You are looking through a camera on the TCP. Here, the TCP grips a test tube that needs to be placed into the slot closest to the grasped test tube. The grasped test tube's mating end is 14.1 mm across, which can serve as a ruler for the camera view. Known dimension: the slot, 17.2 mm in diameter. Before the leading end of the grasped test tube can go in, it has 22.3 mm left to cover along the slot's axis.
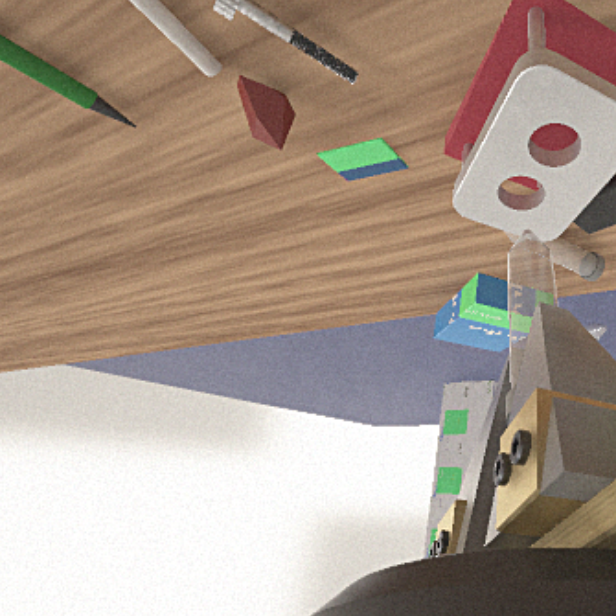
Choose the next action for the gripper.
Tilt the test tube's rear end 2 deg left and 14 deg away from the camera, pivoting on its tip. Move the test tube 2 mm left and 5 mm away from the camera. Then push it straight in.
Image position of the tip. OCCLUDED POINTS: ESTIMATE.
(527, 233)
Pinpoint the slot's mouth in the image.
(521, 194)
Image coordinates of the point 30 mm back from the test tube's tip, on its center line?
(532, 298)
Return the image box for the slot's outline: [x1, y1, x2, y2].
[497, 176, 545, 210]
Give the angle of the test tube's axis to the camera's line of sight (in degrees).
37 deg
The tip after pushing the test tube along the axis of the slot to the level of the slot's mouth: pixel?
(527, 182)
